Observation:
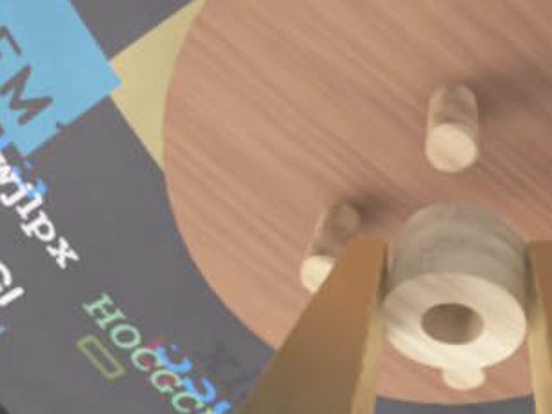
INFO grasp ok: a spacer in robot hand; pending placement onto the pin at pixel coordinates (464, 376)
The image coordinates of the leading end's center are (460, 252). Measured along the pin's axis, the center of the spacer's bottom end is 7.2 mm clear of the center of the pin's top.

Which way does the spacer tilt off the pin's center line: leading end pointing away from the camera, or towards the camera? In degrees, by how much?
towards, 10 degrees

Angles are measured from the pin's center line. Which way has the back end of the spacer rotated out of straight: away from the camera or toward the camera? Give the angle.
Away from the camera, 10°

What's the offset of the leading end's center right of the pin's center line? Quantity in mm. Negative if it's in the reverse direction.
-0.6

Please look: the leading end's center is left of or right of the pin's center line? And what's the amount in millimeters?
left, 0.6 mm

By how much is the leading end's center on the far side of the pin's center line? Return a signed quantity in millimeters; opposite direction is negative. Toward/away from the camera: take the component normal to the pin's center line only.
-43.5

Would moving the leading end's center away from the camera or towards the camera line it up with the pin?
away

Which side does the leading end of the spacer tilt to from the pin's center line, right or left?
right

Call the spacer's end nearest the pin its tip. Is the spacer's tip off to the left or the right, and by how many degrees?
The right, 5°

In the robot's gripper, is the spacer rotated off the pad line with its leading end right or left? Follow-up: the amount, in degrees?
right, 4 degrees

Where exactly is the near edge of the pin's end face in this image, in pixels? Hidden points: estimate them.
(464, 363)

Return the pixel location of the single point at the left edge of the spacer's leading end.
(396, 249)

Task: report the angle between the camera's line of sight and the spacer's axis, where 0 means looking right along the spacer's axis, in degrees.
43 degrees

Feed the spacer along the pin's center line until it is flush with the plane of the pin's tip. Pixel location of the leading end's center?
(460, 235)
